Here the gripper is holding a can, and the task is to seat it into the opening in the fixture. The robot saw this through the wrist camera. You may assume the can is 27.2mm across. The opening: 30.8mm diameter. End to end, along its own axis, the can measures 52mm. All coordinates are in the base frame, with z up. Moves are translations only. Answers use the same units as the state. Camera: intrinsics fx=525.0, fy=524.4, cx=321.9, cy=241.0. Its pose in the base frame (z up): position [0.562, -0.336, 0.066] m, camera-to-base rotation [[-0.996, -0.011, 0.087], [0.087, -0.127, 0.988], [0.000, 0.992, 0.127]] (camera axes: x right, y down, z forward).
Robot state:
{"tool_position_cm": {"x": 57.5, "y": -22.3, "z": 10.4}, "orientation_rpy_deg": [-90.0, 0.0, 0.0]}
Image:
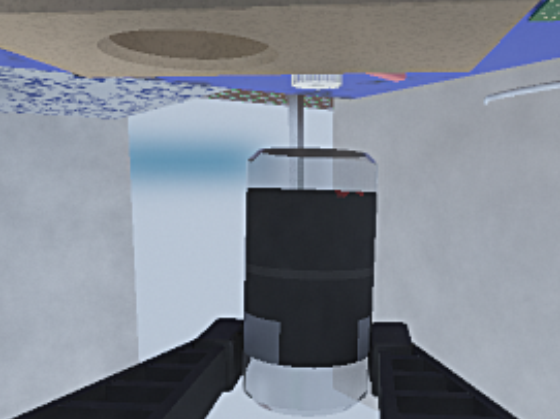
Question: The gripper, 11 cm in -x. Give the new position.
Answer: {"x": 46.5, "y": -22.3, "z": 10.4}
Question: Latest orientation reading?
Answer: [-90.0, 0.0, 0.0]
